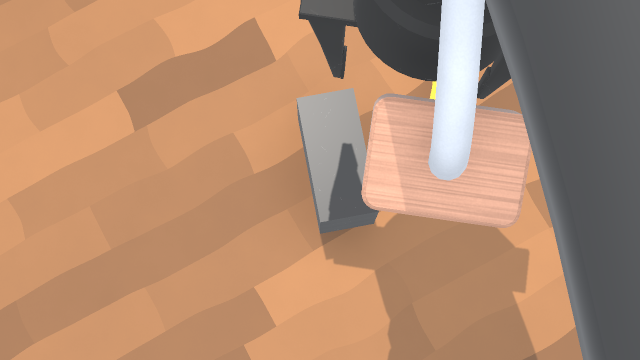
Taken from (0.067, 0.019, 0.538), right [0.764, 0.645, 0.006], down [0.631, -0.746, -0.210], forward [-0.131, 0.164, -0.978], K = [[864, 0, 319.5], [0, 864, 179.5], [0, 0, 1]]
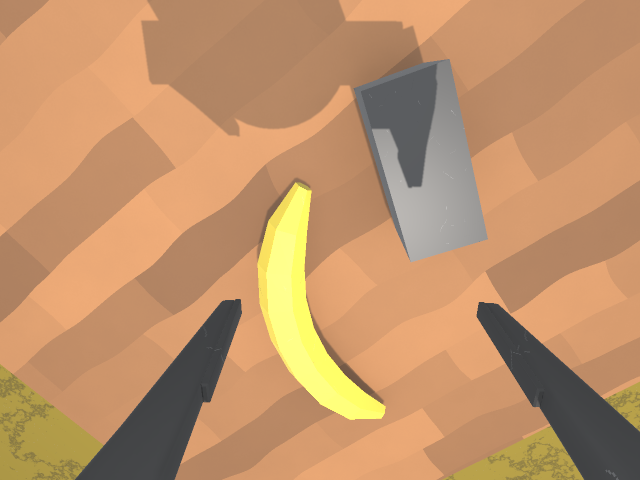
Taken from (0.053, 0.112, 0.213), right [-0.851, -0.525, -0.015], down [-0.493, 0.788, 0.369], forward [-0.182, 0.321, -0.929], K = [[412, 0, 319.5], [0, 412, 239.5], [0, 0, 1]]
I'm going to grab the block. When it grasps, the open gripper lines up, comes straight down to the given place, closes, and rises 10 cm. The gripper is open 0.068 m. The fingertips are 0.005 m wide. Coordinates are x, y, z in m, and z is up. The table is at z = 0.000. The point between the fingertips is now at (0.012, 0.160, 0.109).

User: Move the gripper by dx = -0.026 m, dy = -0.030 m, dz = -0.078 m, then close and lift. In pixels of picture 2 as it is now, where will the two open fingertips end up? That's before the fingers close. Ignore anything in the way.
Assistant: (356, 194) and (506, 195)

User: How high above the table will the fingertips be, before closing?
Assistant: 0.031 m

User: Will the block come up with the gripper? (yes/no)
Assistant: yes

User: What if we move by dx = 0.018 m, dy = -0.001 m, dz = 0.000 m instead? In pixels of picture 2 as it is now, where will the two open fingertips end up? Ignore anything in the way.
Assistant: (187, 272) and (429, 275)

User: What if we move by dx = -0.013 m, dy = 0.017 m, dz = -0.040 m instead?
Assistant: (269, 301) and (440, 303)

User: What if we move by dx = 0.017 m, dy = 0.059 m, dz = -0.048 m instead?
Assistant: (165, 330) and (321, 332)

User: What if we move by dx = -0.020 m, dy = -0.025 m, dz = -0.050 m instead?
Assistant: (341, 217) and (516, 219)
